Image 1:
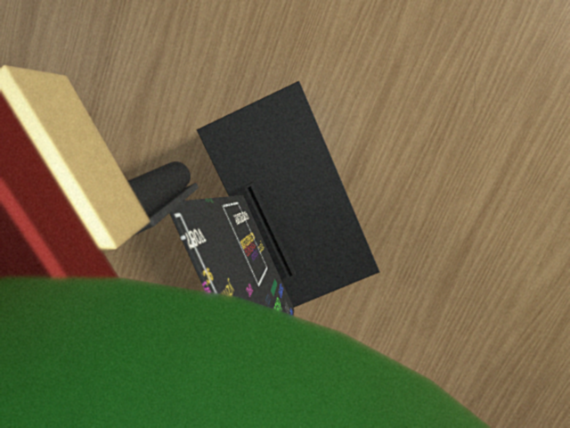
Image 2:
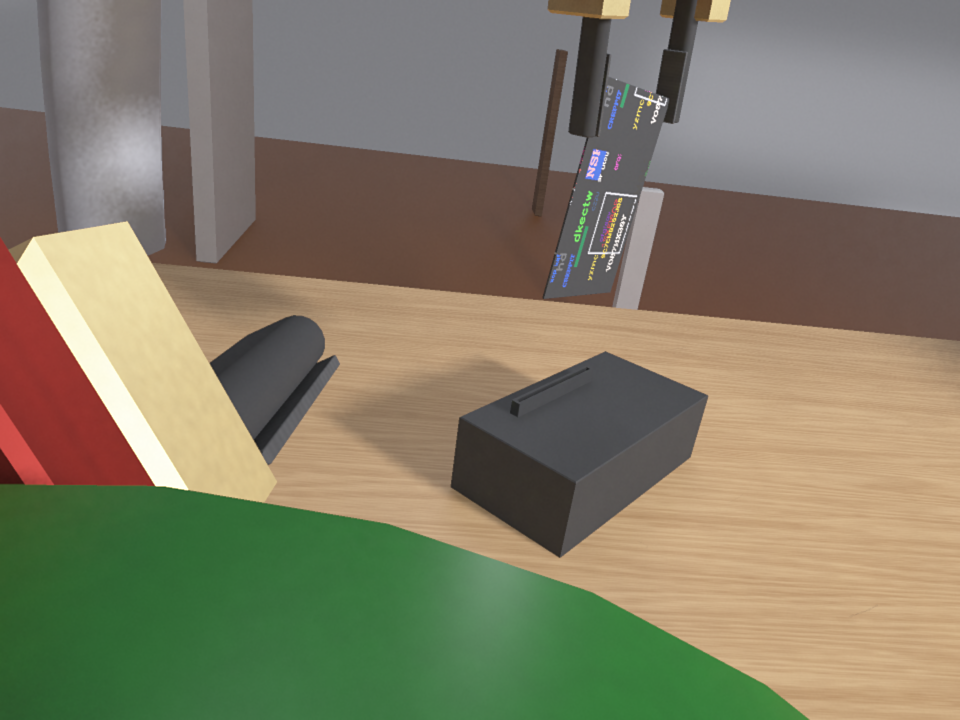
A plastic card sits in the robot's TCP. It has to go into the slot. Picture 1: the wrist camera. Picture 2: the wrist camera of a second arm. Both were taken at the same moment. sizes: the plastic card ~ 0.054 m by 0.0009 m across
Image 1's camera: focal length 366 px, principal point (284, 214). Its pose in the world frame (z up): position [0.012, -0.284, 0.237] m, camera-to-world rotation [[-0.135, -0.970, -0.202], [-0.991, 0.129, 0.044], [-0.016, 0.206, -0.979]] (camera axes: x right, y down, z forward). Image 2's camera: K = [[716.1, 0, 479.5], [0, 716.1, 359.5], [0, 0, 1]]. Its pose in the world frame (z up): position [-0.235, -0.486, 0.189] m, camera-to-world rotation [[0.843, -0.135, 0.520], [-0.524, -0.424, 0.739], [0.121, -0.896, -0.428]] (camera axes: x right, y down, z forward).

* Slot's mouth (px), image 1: (270, 232)
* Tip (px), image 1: (267, 253)
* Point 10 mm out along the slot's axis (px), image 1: (269, 237)
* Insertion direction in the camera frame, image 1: [0.02, -0.21, 0.98]
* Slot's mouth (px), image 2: (555, 383)
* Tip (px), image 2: (578, 295)
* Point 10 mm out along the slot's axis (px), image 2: (558, 364)
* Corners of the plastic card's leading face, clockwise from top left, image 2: (544, 298), (607, 292), (608, 292), (545, 299)
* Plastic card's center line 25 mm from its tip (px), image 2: (594, 239)
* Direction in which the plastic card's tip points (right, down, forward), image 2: [-0.23, 0.91, 0.34]
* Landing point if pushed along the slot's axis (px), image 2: (561, 384)
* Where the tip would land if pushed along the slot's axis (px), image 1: (272, 228)
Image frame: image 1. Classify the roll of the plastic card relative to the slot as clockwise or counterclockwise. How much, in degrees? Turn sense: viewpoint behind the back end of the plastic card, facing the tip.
0°
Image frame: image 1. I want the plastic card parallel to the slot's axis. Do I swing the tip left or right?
Left
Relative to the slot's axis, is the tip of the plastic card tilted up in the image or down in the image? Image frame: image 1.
Down
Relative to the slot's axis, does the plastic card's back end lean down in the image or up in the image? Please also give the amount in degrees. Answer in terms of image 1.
8° up
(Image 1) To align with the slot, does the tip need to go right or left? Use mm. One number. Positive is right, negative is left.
-1
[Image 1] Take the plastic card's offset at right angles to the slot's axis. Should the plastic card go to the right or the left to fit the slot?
It should go to the left.
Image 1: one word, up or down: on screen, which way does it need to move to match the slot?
down
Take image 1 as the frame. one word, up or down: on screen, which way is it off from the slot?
up
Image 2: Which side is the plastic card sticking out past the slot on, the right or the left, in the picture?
right
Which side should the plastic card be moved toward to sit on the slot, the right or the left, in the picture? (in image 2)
left
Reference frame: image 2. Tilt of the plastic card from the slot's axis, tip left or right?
Left
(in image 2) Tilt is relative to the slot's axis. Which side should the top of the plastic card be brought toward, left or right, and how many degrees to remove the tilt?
Left, 5°
